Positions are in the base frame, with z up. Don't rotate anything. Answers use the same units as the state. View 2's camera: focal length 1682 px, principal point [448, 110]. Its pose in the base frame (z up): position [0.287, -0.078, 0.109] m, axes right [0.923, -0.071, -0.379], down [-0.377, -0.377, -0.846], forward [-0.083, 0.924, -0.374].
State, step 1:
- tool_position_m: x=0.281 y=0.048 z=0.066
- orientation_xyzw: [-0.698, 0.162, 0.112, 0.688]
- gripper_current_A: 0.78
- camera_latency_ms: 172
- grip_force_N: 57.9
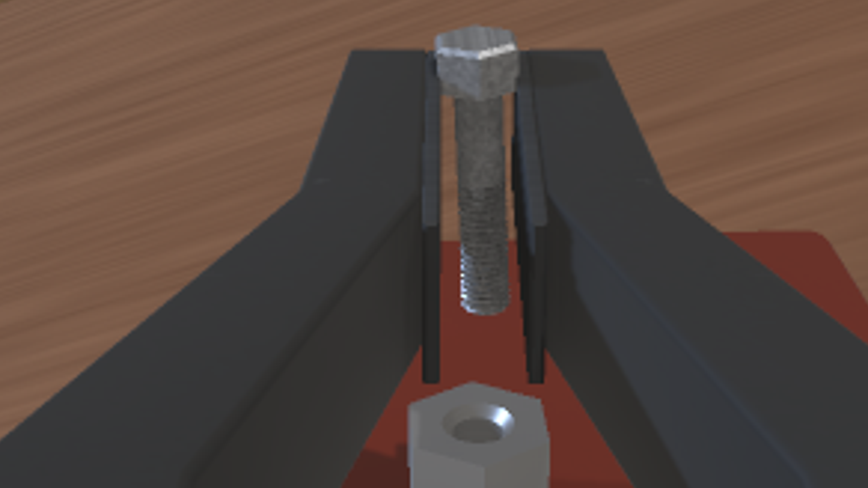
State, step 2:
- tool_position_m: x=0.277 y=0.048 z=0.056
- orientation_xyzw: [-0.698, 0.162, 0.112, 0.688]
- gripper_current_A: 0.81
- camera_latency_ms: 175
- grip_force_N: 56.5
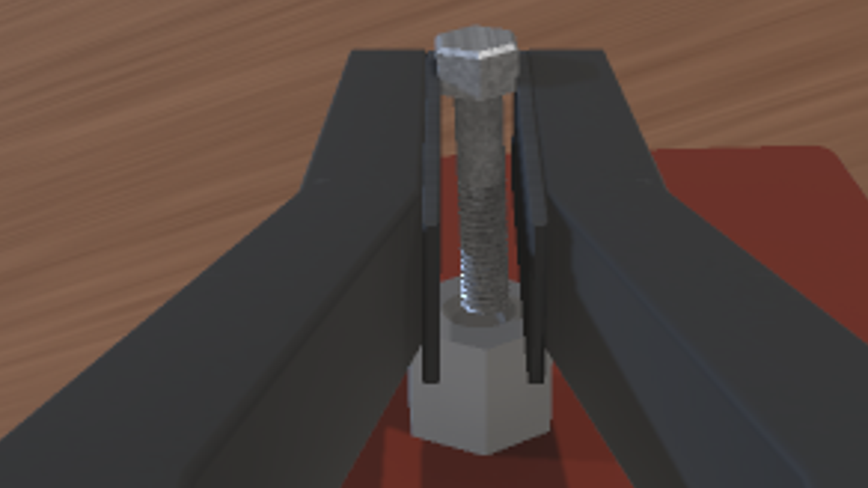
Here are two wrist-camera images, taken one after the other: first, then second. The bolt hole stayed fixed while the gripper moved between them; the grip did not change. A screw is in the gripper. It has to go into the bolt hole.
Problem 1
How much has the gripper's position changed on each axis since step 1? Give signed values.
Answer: x=-0.004 y=0.000 z=-0.010
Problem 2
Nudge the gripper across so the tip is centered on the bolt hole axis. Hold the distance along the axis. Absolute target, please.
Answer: x=0.276 y=0.048 z=0.056
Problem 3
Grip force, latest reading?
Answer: 56.5 N
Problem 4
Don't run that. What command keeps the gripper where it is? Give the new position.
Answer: x=0.277 y=0.048 z=0.056
